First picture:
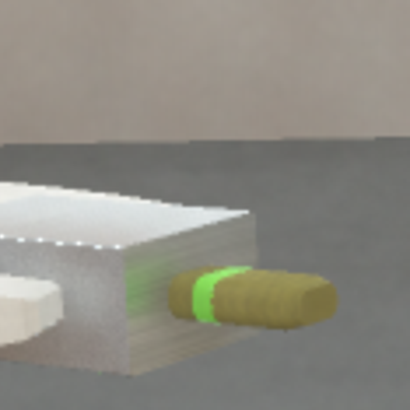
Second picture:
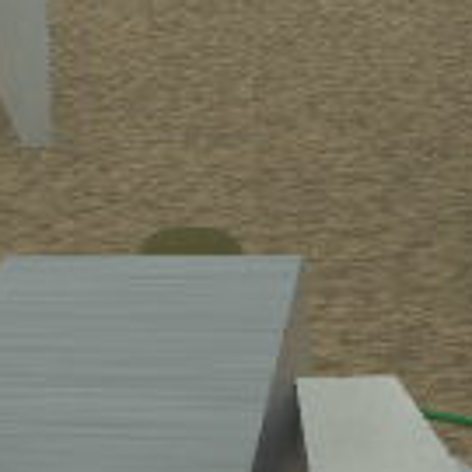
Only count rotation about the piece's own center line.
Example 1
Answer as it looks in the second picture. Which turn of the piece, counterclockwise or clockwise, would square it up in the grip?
Clockwise

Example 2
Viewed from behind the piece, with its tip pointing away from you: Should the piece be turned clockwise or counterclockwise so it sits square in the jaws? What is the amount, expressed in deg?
Clockwise, 4°

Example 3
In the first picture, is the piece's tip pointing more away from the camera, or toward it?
Toward

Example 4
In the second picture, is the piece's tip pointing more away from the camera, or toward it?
Away
